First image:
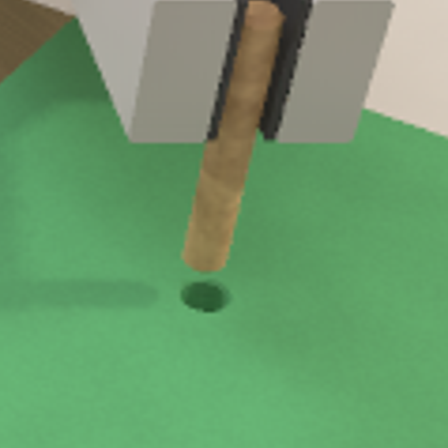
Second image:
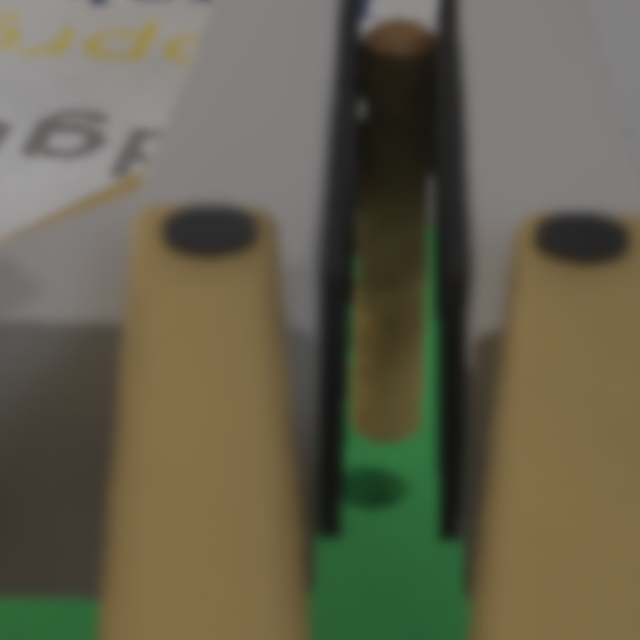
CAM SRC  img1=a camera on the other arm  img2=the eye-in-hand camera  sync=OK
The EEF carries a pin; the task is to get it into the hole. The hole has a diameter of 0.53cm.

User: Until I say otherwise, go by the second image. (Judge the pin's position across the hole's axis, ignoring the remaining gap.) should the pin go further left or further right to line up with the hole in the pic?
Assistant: further left
